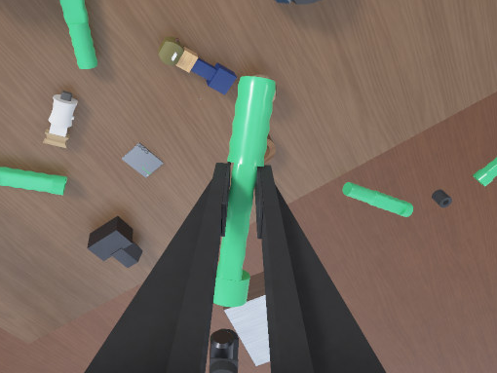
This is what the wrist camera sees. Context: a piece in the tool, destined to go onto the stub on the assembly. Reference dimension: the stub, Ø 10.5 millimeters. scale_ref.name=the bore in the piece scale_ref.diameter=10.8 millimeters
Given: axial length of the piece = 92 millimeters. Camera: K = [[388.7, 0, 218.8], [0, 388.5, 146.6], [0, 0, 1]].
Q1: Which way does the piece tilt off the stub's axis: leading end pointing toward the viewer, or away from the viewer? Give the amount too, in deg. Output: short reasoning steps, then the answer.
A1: If it were straight, the piece would be seen about 50° from end-on
It's seen about 68° from end-on
Its back end leans 68 - 50 = 18° away from the viewer, so its leading end points toward the viewer
Answer: Toward, 18°
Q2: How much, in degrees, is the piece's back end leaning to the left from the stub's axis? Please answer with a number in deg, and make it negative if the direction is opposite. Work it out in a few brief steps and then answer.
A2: Leading end at (225, 297)
50 mm back along its center line: (243, 179)
If it were straight, that would be at (230, 188)
The difference has a component of 13.3 px to the right
At about 2.53 px/mm, that's 13.3 / 2.53 = 5.3 mm
Its back end leans asin(5.3 / 50) = 6° that way, so its leading end points to the left
Answer: -6
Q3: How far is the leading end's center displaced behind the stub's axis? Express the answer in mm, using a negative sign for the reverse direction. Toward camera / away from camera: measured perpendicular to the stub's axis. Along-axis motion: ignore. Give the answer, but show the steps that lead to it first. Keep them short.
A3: Leading end at (225, 297), stub at (221, 336)
Gap along the axis ≈ 23.2 mm
Pushed straight on, it lands at (223, 341)
Its miss has a component of 4.5 px toward the viewer
Scale that way ≈ 1.79 px/mm
Offset = 4.5 / 1.79 = 2.5 mm
Answer: -2.5
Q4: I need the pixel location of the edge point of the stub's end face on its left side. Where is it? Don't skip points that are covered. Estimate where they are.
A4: (212, 336)
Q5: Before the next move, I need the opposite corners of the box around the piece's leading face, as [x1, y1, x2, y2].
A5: [204, 289, 246, 307]
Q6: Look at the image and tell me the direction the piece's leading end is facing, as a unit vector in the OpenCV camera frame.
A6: [-0.14, 0.99, 0.02]
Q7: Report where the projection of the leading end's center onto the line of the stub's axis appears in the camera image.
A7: (223, 293)
